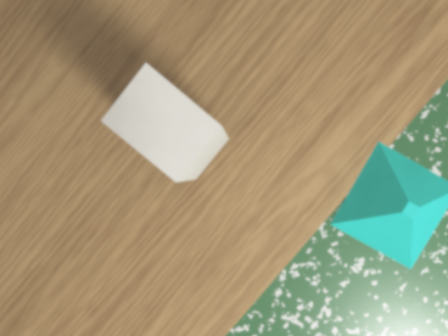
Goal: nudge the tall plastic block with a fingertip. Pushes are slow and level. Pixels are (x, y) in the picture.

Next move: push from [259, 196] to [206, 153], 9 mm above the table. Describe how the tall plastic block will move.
It slides along with almost no turn.
